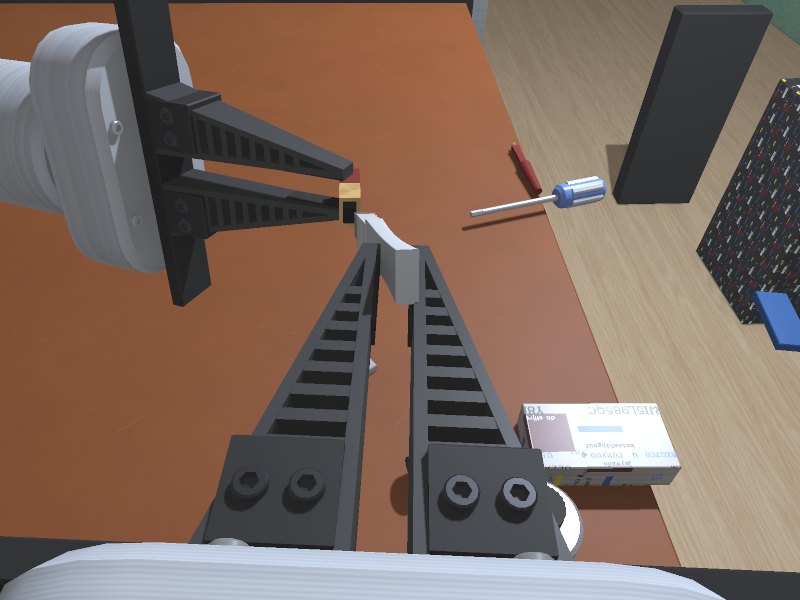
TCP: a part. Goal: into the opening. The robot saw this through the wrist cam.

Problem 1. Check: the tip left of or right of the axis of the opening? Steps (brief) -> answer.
Tip at x=360, y=224, opening at x=349, y=212
Gap along the axis ≈ 8.9 mm
Pushed straight in, it lands at x=360, y=212
Its miss has a component of 10.6 px right
Scale that way ≈ 3.14 px/mm
Offset = 10.6 / 3.14 = 3.4 mm
Final answer: right
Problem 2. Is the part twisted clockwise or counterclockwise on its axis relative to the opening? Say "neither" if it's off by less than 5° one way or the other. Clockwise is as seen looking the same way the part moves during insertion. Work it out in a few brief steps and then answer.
Across its tip, its midline runs from x=354, y=224 to x=367, y=223
Matched to the opening, that would run from x=354, y=224 to x=367, y=223
So it's rolled about 0°
Final answer: neither
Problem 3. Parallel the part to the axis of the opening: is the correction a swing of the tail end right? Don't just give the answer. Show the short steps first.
Tip at x=360, y=224
50 mm back along its center line: x=389, y=256
If it were straight, that would be at x=363, y=313
The difference has a component of 25.2 px right
At about 4.32 px/mm, that's 25.2 / 4.32 = 5.8 mm
Its tail end leans asin(5.8 / 50) = 7° that way, so its tip points left
Final answer: no
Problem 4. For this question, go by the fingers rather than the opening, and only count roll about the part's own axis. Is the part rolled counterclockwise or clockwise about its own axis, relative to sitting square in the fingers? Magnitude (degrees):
counterclockwise, 3°
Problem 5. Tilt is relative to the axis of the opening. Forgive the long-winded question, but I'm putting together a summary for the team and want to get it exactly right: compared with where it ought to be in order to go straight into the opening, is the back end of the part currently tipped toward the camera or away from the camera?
Toward
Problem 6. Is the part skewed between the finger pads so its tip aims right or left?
left
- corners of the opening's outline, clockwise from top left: x=342, y=201, x=356, y=201, x=356, y=223, x=343, y=223
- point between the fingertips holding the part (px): x=395, y=258
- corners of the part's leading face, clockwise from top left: x=354, y=212, x=367, y=212, x=367, y=235, x=354, y=235
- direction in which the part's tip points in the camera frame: [-0.18, -0.27, 0.94]
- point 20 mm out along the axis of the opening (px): x=349, y=240
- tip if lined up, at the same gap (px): x=349, y=224
